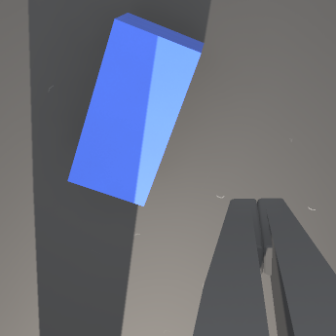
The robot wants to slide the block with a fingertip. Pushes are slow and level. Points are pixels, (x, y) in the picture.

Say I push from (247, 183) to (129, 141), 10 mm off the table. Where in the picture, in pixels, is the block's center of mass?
(136, 111)

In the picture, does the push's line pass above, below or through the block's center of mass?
Below it

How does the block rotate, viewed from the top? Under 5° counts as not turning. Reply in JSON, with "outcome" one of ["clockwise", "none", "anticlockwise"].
{"outcome": "clockwise"}
